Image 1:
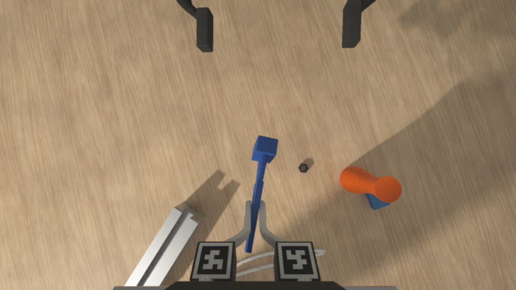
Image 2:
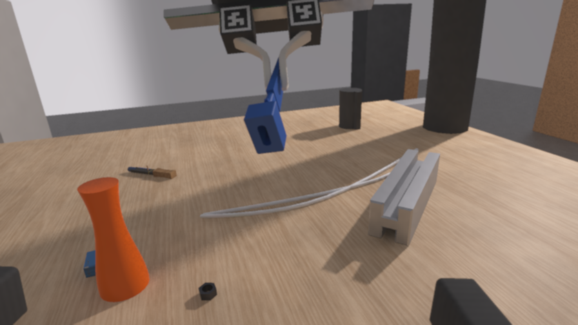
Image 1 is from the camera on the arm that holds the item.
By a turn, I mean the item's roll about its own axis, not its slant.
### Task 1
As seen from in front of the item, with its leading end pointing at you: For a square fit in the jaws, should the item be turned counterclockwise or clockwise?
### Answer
Clockwise
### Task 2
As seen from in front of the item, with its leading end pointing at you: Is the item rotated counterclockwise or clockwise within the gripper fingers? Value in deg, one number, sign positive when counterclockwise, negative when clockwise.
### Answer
9.4
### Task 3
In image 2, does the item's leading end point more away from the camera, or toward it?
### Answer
Toward
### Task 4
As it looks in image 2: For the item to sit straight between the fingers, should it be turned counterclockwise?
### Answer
No
